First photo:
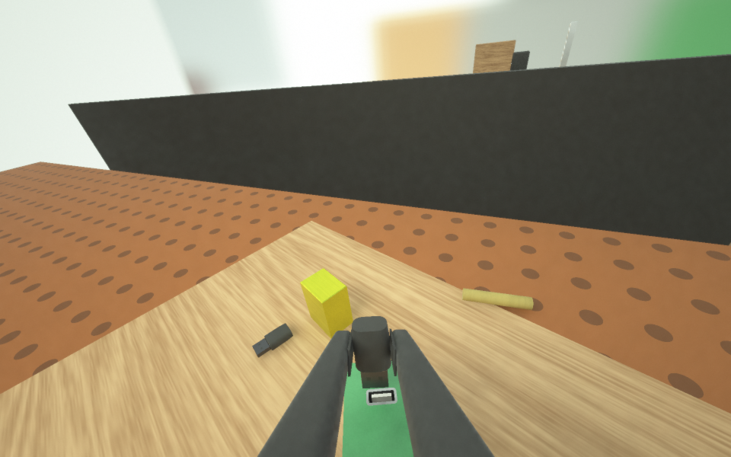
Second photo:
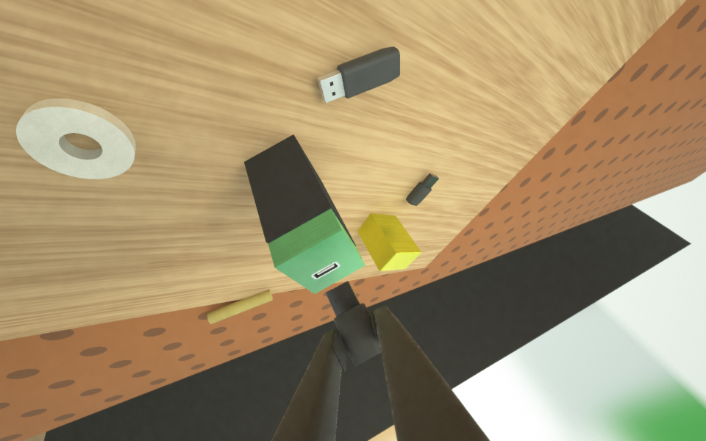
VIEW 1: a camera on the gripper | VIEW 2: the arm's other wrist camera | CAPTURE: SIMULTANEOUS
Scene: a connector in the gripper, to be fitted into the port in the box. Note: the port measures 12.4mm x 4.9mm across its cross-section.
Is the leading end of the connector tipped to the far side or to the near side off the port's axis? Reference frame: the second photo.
near side

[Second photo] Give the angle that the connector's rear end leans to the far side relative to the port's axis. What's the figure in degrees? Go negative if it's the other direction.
15

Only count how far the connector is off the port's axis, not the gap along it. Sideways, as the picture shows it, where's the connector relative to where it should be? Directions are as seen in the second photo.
Too far right

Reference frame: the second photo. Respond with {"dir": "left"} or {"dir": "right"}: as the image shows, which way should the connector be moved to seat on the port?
{"dir": "left"}

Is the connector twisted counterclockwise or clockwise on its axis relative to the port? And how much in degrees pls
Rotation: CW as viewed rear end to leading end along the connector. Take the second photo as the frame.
clockwise, 2°
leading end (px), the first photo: (375, 384)
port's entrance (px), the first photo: (381, 396)
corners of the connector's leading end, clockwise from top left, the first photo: (362, 380), (388, 379), (388, 387), (362, 389)
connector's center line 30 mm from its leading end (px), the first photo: (370, 329)
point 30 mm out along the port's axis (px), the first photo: (377, 360)
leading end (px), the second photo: (337, 286)
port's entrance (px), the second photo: (325, 270)
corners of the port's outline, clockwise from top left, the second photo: (313, 275), (335, 262), (338, 266), (316, 278)
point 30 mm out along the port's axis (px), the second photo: (349, 328)
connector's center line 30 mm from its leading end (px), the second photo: (367, 349)
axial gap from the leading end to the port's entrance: 10.3 mm
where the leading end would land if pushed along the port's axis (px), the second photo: (329, 269)
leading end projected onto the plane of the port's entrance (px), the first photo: (377, 395)
